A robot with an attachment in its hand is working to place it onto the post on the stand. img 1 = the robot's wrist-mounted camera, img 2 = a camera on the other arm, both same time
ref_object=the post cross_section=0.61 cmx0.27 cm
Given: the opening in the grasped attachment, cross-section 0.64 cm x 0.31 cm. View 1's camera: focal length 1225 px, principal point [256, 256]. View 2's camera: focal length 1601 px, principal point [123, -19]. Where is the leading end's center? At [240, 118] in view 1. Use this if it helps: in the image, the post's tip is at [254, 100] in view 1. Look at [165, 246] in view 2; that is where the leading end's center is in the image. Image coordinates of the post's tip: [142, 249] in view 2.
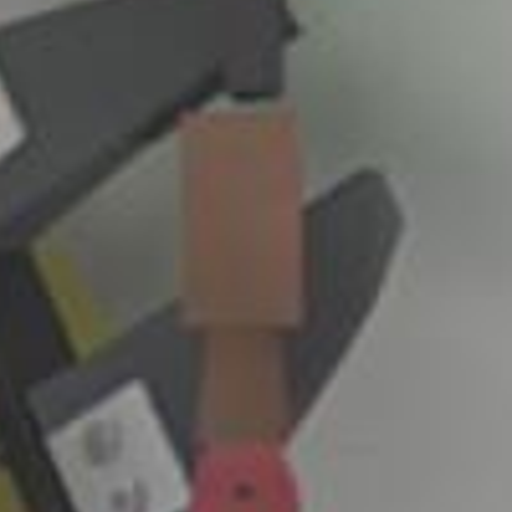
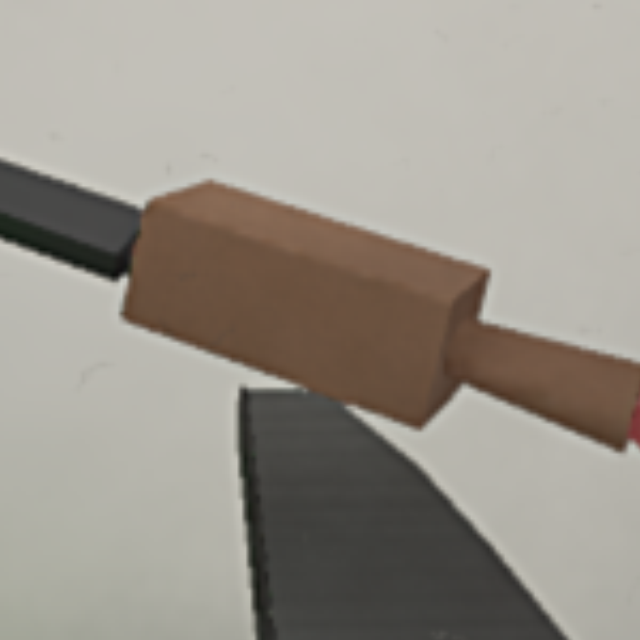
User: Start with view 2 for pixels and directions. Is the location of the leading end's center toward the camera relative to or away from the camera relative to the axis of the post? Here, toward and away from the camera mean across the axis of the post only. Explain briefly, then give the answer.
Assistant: View 2: leading end at [165, 246], post at [142, 249]
View 1: leading end at [240, 118], post at [254, 100]
Let g be the gap along the axis, d the offset away from view 2's camera, and s the offset downward in view 2
s ≈ -0.8 mm
In view 2 it looks 1.5 mm out along the axis: 0.93 g + 0.36 d = 1.5
In view 1 it looks -1.5 mm across the axis (right is positive): 0.96 d - 0.28 s = -1.5
Solving: g = 2.3 mm, d = -1.8 mm
Final answer: toward

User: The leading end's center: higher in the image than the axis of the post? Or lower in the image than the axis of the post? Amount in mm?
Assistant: 0.8 mm higher

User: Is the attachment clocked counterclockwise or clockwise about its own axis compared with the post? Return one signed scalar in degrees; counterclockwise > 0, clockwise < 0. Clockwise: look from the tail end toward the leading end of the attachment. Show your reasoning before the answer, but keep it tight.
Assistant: Across its leading end, its midline runs from [151, 305] to [179, 186]
Matched to the post, that would run from [162, 295] to [167, 195]
So it's rolled about 24° clockwise
Final answer: -24
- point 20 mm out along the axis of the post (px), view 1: [253, 283]
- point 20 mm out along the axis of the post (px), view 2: [393, 340]
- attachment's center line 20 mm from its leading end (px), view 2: [424, 335]
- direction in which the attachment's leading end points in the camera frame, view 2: [-0.88, -0.24, 0.40]
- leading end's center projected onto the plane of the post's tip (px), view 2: [138, 236]
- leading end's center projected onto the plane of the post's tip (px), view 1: [240, 97]

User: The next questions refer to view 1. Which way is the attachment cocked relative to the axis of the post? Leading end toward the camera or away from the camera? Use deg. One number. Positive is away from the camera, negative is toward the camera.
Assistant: 0
